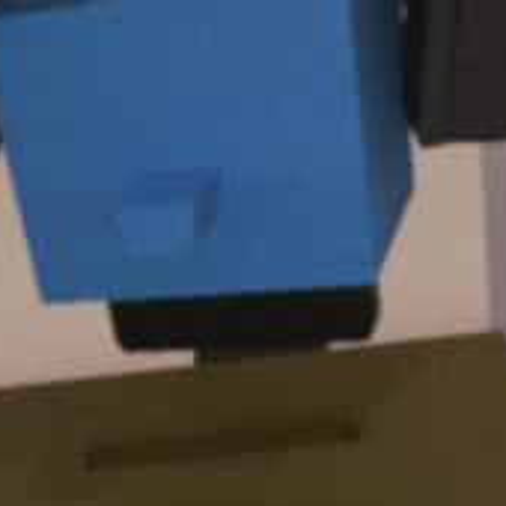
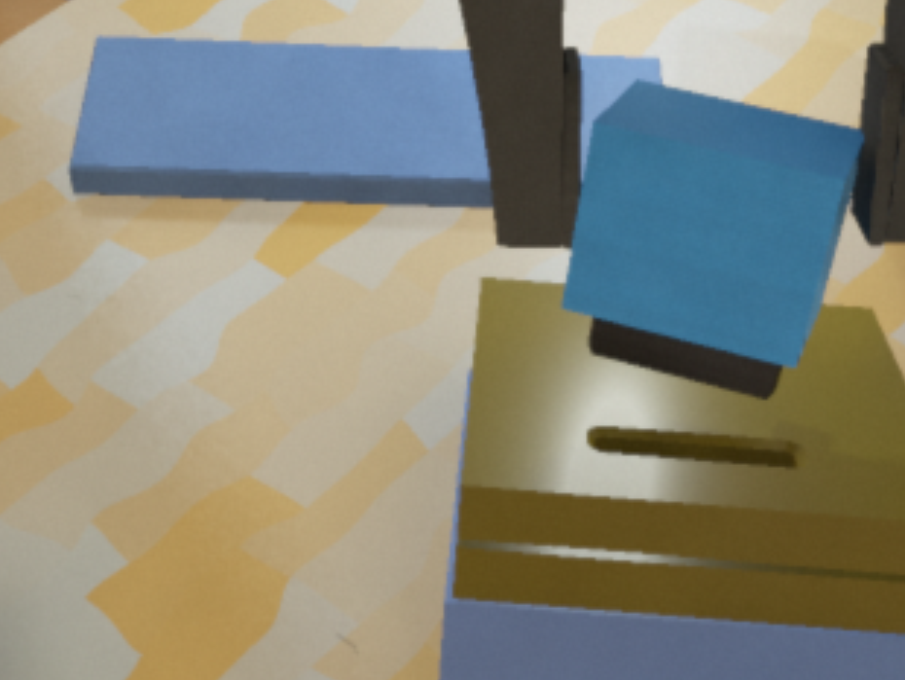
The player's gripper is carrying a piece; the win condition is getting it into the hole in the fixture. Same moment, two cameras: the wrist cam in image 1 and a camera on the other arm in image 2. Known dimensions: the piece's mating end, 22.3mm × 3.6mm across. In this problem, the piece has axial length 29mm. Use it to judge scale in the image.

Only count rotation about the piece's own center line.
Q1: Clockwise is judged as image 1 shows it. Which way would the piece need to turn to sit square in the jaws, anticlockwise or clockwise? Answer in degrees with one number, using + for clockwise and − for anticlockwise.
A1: -17
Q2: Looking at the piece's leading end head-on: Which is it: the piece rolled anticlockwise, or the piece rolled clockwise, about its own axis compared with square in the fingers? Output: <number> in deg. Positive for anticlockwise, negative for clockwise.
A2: 17
